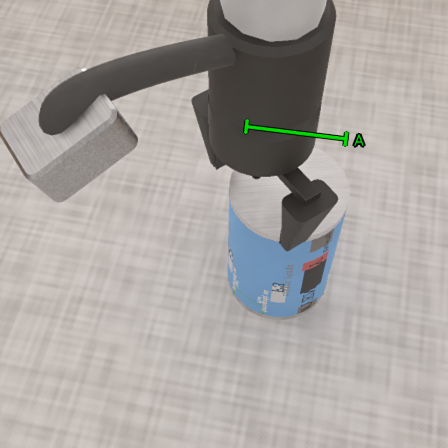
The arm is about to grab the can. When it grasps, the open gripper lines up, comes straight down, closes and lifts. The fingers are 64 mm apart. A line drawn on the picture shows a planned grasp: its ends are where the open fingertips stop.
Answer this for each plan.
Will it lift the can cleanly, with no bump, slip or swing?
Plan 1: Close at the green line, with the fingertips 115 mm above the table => No.
